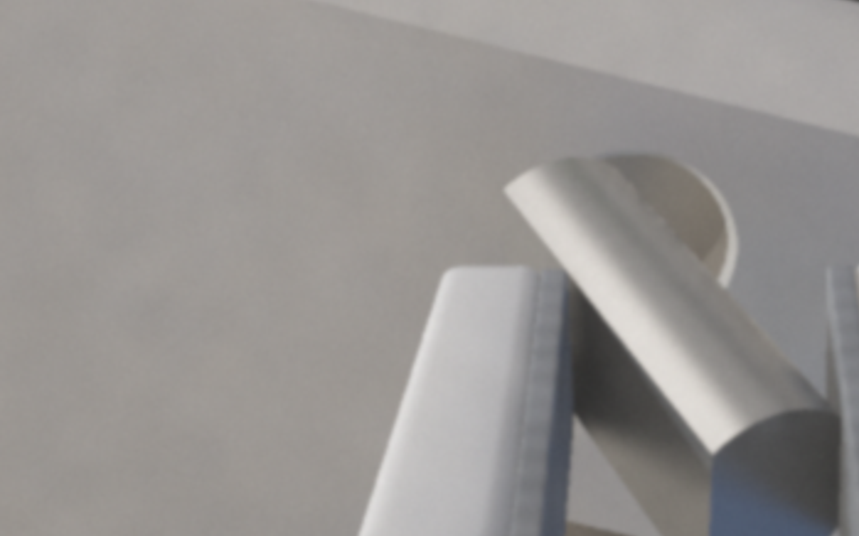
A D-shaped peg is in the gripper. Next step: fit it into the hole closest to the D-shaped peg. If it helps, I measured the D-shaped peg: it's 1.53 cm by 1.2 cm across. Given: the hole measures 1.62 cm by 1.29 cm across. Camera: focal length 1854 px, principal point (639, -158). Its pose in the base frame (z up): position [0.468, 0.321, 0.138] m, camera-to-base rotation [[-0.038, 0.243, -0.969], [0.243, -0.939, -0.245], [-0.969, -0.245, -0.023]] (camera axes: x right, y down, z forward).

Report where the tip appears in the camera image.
(553, 240)
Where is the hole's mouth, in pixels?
(634, 244)
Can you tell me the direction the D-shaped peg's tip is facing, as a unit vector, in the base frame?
[-0.85, 0.04, 0.53]
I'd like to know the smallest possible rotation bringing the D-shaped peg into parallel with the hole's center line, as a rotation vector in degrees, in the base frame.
[0, -32, 2]
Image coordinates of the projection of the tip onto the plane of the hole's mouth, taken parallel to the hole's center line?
(562, 192)
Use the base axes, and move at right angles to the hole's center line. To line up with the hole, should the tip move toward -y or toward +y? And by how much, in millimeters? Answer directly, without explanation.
3.1 mm -y
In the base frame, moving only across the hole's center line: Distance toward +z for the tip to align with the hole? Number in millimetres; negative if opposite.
-7.1
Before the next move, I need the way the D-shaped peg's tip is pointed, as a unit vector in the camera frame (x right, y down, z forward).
[-0.47, -0.37, 0.80]
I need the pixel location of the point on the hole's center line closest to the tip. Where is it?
(630, 295)
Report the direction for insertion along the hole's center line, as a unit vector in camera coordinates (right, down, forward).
[0.04, -0.24, 0.97]
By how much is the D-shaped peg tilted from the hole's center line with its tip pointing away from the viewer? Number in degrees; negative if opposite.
-6
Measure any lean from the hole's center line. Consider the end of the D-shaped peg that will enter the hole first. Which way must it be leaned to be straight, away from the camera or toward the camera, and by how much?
Away from the camera, 6°
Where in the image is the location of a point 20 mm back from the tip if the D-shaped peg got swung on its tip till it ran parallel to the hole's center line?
(530, 368)
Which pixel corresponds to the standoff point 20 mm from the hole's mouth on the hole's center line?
(623, 364)
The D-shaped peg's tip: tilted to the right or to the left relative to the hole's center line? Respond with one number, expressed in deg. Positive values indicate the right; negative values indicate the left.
-31
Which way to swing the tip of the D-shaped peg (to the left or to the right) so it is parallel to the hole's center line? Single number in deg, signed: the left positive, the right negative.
-31
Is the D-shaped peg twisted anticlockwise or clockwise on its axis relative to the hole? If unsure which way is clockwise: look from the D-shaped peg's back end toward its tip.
Anticlockwise
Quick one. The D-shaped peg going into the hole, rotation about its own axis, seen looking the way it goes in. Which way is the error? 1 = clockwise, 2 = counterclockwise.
2
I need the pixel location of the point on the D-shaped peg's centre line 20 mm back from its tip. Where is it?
(673, 389)
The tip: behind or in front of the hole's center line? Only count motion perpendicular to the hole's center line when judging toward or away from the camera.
In front
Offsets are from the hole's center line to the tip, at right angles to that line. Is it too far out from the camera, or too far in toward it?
Too far in toward the camera, 3.9 mm.
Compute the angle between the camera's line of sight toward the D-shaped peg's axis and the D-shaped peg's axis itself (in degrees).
43
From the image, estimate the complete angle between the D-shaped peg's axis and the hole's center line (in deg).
32
